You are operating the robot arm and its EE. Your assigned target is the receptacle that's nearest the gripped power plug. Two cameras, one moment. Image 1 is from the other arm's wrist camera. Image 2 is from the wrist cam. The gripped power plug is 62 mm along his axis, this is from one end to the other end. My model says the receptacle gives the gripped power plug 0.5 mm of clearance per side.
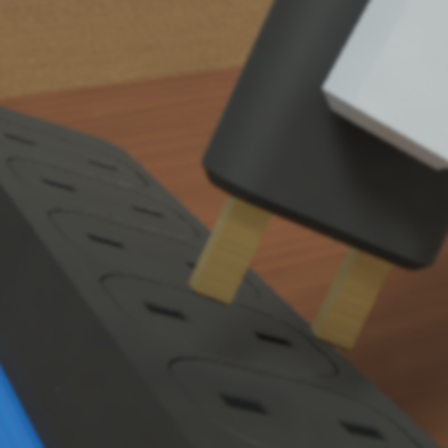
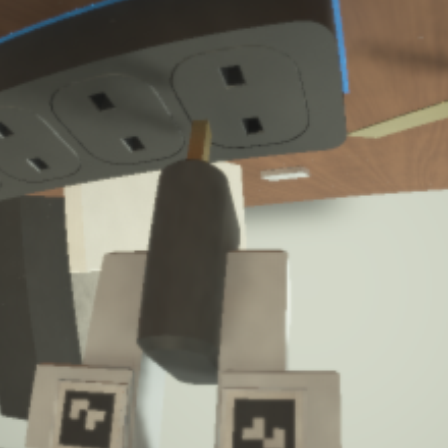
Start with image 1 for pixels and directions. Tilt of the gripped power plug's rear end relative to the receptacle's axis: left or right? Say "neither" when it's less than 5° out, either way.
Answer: neither
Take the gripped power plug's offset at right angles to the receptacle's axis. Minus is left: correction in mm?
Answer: 11.0 mm
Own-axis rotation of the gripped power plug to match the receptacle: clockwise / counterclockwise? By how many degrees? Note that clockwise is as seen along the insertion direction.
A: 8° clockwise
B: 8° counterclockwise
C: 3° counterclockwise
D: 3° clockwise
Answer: B
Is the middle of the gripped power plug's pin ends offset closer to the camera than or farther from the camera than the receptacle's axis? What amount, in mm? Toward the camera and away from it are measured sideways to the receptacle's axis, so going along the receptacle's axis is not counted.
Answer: 6.3 mm farther
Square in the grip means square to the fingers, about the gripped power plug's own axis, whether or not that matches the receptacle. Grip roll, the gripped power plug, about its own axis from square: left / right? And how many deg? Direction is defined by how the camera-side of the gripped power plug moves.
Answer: 0°
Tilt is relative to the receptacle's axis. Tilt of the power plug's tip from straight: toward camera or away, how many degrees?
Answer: Toward, 2°
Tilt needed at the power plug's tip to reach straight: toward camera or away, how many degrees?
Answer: Away, 2°
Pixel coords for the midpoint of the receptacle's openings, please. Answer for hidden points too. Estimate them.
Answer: [305, 416]
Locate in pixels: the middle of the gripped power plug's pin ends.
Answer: [269, 319]
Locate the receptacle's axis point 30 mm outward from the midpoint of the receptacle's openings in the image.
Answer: [377, 242]
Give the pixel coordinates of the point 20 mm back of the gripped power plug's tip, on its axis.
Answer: [323, 206]
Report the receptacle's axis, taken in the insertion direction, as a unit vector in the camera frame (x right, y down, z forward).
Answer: [-0.38, 0.90, 0.21]
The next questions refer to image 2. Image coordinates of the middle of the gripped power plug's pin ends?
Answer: [209, 151]
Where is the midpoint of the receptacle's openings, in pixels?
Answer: [242, 102]
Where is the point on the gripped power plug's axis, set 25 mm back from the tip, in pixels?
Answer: [200, 228]
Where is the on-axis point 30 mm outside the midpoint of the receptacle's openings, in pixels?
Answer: [237, 195]
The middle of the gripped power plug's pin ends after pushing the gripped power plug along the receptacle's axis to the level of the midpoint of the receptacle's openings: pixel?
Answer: [212, 121]
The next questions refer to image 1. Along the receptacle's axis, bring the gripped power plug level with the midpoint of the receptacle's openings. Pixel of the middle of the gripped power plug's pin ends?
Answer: [245, 380]
